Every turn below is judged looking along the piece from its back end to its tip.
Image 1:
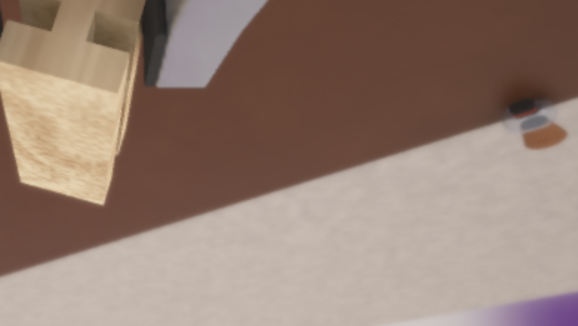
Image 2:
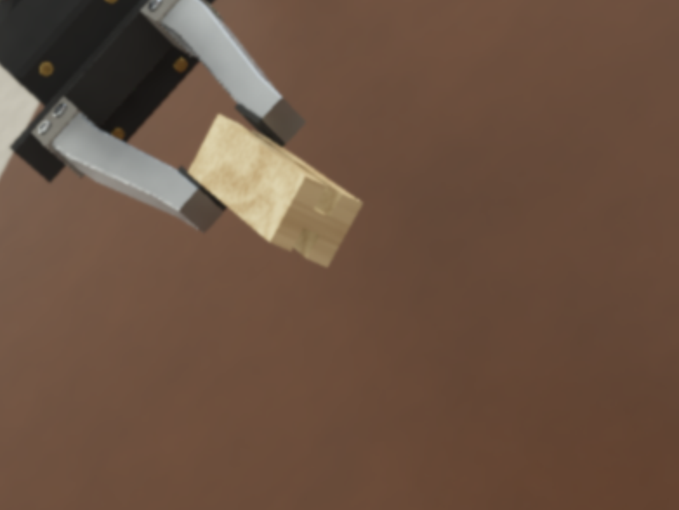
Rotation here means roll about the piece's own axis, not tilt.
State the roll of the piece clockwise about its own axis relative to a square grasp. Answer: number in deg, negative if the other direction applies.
+16.6

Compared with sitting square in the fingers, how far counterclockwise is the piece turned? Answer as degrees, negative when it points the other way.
-16.6

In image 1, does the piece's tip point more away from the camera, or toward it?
Away

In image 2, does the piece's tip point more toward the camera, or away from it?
Toward
